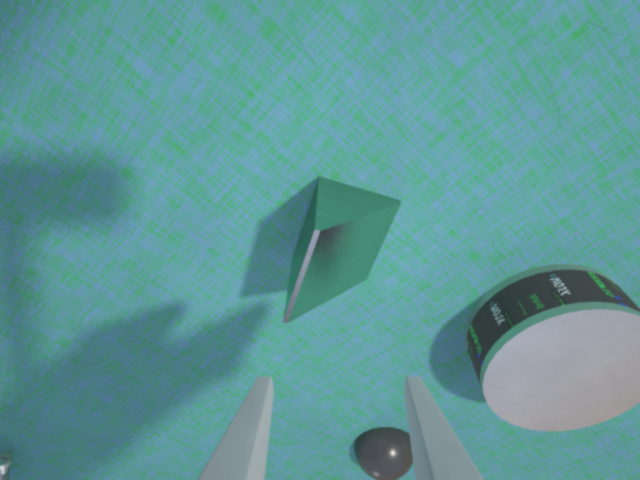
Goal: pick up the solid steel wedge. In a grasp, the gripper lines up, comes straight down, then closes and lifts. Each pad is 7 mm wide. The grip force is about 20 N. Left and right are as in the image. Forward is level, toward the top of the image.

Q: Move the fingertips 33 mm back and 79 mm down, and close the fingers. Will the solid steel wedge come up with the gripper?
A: No
